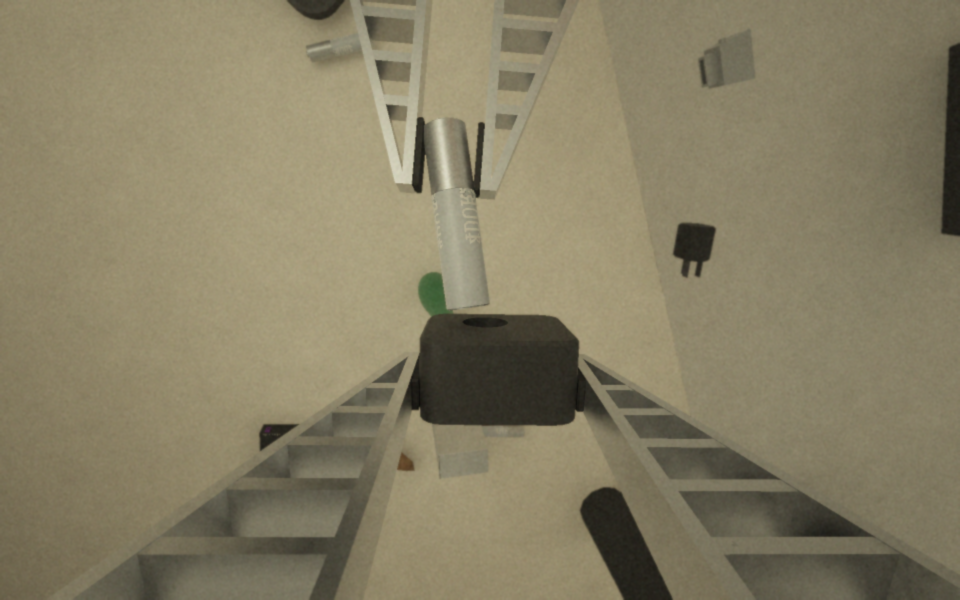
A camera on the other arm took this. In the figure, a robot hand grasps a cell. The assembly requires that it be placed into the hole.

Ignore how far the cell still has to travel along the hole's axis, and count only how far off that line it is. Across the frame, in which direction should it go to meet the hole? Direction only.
right
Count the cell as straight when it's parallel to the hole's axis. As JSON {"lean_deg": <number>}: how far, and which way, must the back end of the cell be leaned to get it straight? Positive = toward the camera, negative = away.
{"lean_deg": 10}
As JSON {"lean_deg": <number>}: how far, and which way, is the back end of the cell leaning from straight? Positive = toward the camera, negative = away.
{"lean_deg": -10}
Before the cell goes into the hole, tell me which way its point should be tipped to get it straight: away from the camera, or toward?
Away
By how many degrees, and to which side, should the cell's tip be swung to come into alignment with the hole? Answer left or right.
9 degrees, left
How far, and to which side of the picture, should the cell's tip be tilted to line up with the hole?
9° to the left
